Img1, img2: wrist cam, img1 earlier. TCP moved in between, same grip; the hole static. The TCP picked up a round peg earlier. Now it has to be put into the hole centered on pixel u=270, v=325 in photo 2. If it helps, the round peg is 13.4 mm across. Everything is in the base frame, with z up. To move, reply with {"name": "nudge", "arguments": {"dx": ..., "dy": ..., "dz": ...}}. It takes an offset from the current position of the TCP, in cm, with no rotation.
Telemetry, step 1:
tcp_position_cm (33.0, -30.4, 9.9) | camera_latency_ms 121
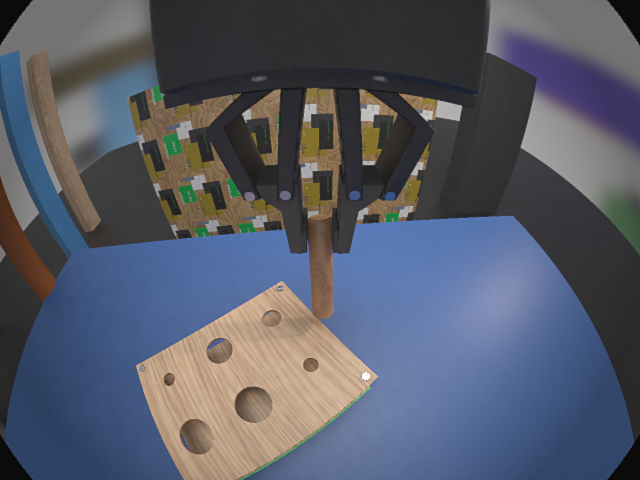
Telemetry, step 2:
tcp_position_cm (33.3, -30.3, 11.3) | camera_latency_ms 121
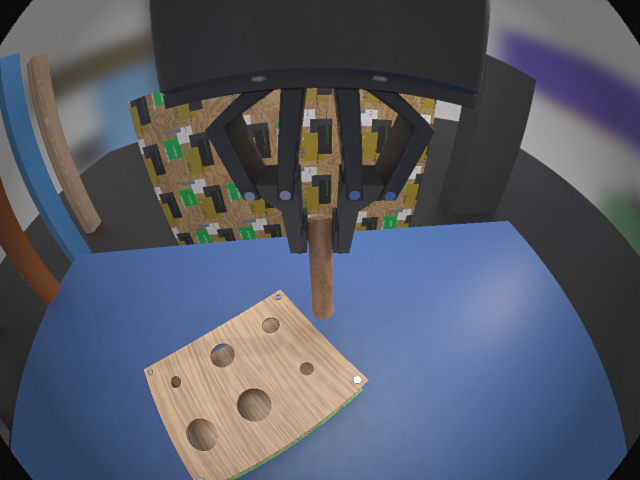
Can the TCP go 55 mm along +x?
{"name": "nudge", "arguments": {"dx": 5.5, "dy": 0.0, "dz": 0.0}}
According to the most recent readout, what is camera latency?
121 ms
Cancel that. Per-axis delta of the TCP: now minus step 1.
(0.3, 0.1, 1.4)
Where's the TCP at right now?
(33.3, -30.3, 11.3)
